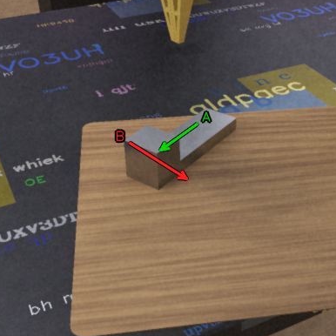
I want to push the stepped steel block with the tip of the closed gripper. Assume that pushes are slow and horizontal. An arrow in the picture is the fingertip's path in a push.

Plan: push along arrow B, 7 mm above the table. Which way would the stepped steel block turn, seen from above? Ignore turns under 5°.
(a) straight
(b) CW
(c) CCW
c
